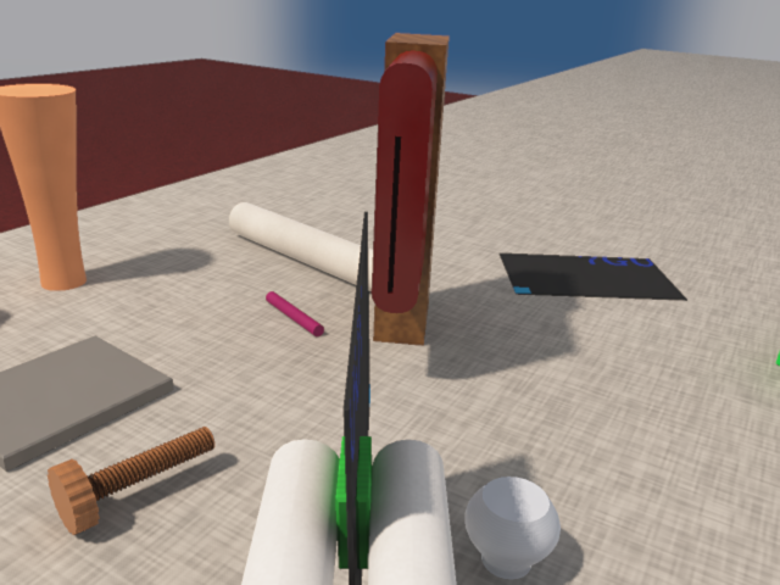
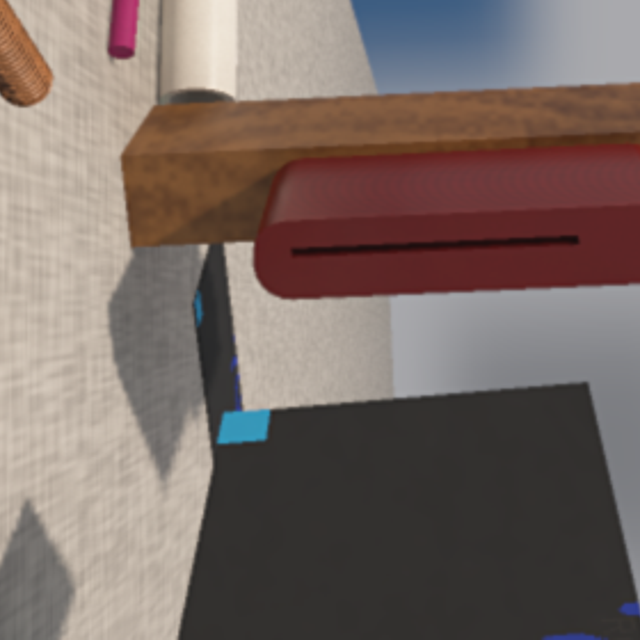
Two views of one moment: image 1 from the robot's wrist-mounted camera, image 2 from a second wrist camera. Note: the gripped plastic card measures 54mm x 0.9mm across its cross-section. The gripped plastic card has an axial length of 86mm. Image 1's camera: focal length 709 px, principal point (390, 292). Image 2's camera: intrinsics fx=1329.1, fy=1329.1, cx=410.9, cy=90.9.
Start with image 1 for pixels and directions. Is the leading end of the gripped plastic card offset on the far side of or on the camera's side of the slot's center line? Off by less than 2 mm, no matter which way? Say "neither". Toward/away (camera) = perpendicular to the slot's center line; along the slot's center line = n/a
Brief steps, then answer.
Image 1: tip at (367, 310), slot at (393, 218)
Image 2: tip at (405, 399), slot at (434, 246)
Let g be the gap along the axis, d the offset away from image 1's camera, and s the offset to the right in image 1
s ≈ 0.3 mm
In image 1 it looks 24.7 mm out along the axis: 0.33 g + 0.94 d = 24.7
In image 2 it looks 22.2 mm out along the axis: 0.38 g - 0.21 d + 0.9 s = 22.2
Solving: g = 60.5 mm, d = 5.0 mm
=> Far side

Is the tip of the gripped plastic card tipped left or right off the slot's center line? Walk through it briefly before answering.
Tip at (367, 310)
50 mm back along its center line: (360, 421)
If it were straight, that would be at (334, 420)
The difference has a component of 24.8 px right
At about 5.09 px/mm, that's 24.8 / 5.09 = 4.9 mm
Its tail end leans asin(4.9 / 50) = 6° that way, so its tip points left
=> Left

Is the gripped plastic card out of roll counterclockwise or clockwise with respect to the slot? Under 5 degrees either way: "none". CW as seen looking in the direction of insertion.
none
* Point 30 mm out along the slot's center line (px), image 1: (384, 250)
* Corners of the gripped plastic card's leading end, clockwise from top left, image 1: (364, 216), (367, 216), (370, 394), (367, 394)
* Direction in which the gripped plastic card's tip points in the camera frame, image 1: [0.00, -0.41, 0.91]
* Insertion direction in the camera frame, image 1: [0.10, -0.41, 0.91]
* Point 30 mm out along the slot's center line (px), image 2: (437, 314)
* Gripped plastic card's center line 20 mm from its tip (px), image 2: (406, 486)
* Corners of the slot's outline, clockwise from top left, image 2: (292, 248), (576, 235), (577, 245), (293, 257)
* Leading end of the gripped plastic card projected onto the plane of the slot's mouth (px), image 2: (407, 243)
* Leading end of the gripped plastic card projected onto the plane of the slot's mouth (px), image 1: (390, 233)

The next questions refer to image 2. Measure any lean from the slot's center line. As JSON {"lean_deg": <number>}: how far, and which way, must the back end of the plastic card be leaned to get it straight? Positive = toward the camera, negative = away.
{"lean_deg": 6}
